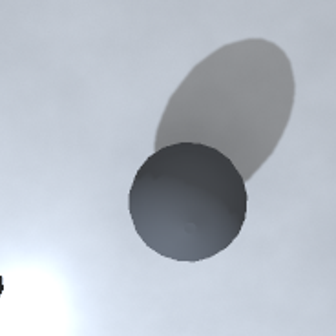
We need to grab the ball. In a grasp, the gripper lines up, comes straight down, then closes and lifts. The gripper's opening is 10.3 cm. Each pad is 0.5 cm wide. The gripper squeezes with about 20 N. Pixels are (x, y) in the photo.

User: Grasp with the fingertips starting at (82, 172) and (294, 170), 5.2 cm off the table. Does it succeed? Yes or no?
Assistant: No
